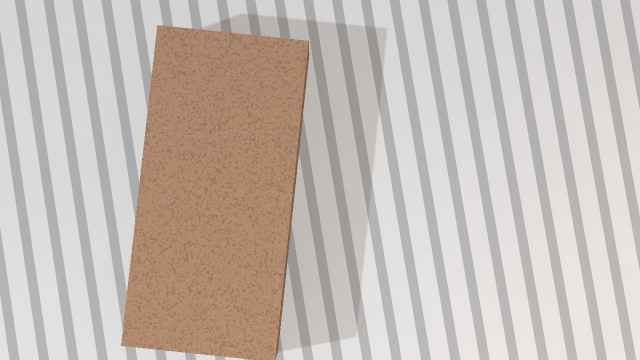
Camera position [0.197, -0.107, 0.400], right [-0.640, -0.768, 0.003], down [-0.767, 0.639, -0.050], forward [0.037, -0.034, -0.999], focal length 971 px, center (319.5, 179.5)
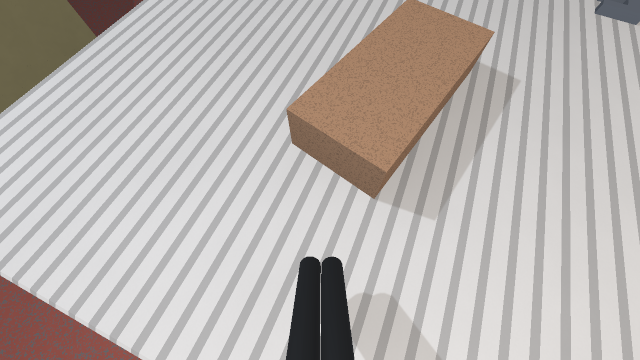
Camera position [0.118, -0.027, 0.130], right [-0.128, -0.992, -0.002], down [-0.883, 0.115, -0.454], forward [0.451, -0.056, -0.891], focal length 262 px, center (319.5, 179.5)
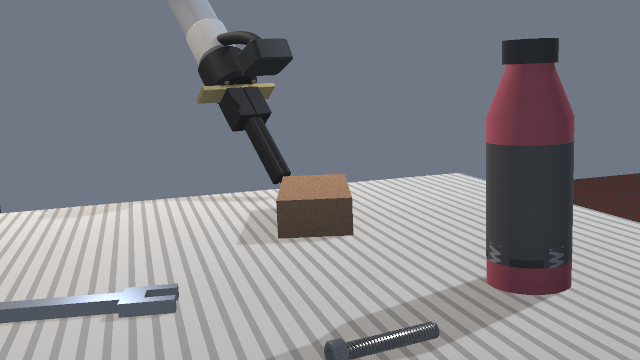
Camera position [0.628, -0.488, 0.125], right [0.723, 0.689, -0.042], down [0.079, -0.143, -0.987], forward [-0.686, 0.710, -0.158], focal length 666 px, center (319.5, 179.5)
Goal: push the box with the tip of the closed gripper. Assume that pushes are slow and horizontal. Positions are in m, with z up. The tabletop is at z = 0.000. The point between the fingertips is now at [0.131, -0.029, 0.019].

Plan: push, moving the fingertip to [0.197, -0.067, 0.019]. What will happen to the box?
It slides along with almost no turn.

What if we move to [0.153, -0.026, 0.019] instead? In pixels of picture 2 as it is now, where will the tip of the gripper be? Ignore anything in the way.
[308, 224]
